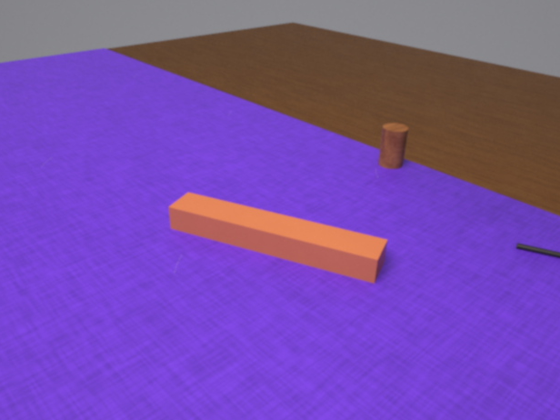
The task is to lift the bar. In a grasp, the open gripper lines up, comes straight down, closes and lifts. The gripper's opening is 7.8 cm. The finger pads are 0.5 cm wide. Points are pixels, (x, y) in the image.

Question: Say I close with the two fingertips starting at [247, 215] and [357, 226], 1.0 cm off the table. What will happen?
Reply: A finger hits the bar on the way in.
